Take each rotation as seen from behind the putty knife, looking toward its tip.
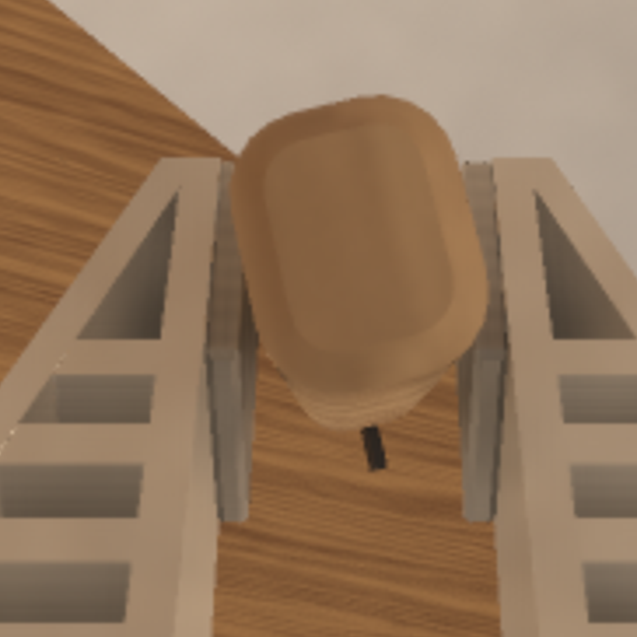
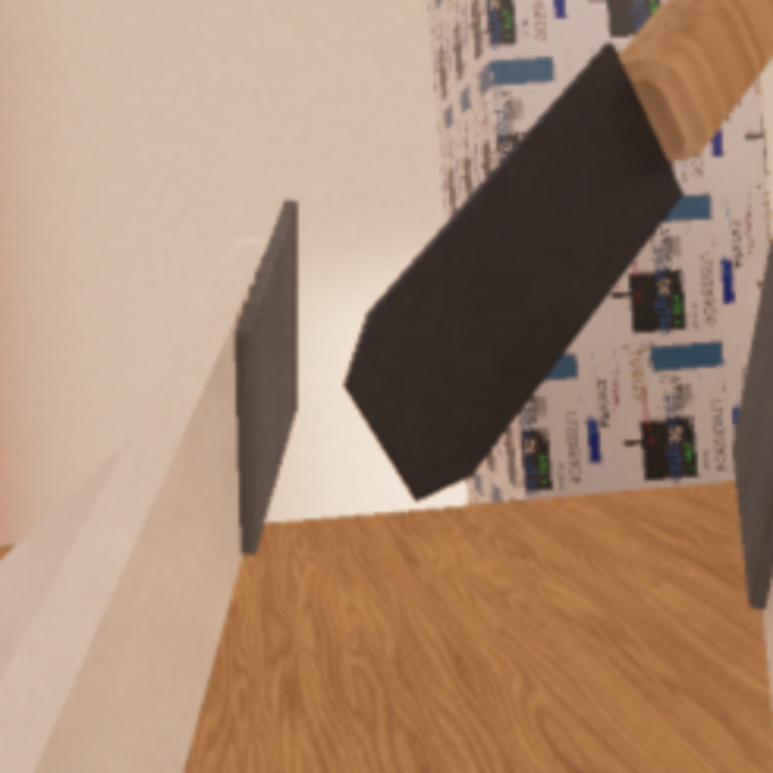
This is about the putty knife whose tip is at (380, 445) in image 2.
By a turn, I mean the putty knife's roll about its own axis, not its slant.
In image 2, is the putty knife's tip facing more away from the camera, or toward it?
Toward

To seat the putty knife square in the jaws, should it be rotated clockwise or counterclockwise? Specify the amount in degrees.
Clockwise, 14°
